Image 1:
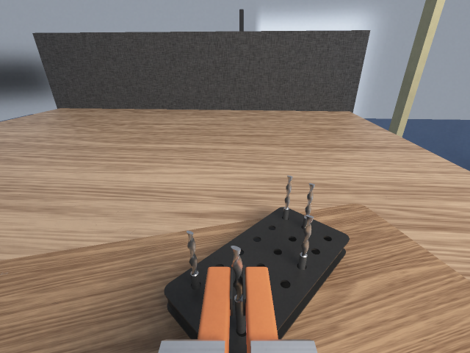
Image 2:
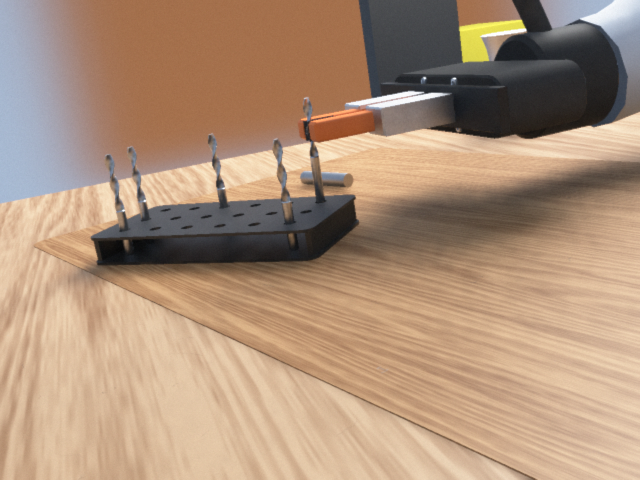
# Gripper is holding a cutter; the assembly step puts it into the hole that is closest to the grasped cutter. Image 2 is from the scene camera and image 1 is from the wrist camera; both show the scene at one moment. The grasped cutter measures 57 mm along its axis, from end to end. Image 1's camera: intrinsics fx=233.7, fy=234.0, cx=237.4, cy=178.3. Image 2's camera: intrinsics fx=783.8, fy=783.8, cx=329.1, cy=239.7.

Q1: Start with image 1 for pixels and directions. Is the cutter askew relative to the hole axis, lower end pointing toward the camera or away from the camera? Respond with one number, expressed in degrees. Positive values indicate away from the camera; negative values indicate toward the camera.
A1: 0
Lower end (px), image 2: (320, 201)

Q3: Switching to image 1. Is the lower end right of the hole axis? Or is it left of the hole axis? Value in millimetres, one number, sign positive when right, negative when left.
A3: -0.4
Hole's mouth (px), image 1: (242, 330)
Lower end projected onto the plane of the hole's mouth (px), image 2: (320, 201)
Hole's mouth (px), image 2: (320, 201)
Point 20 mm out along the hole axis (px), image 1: (242, 305)

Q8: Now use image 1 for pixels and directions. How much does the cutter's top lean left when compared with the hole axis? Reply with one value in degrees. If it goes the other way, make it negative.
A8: 3

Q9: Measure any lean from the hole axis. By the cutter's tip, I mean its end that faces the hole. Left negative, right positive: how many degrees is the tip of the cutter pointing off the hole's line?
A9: 3°
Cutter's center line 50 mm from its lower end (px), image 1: (236, 260)
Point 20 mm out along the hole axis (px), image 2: (315, 166)
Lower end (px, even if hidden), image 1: (241, 329)
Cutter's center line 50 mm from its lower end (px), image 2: (307, 111)
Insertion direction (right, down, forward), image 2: [0.15, 0.95, 0.27]
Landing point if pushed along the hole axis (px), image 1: (241, 329)
